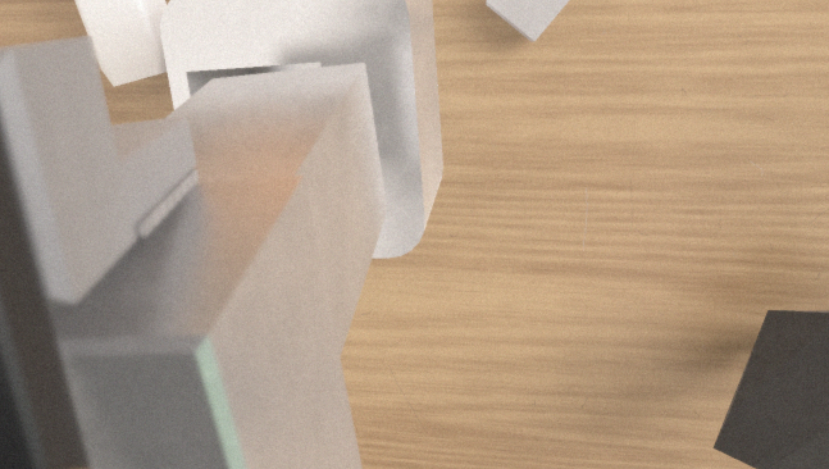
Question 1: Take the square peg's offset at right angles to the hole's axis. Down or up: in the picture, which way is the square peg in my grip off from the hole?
up
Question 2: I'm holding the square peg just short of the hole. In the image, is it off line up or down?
up
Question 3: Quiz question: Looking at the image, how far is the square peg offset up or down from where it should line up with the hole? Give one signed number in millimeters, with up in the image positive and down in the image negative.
+4 mm
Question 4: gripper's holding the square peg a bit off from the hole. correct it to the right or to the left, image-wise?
to the left
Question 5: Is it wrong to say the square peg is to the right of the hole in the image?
No
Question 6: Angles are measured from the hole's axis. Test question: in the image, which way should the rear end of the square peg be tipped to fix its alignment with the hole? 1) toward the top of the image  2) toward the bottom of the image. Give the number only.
1
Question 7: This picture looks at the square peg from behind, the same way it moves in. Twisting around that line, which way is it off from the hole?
Counterclockwise.
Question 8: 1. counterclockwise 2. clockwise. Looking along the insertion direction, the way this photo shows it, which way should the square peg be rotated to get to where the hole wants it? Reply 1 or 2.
2
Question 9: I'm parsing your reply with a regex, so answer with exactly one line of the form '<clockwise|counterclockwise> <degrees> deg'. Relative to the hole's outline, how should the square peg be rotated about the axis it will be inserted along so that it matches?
clockwise 1.9 deg
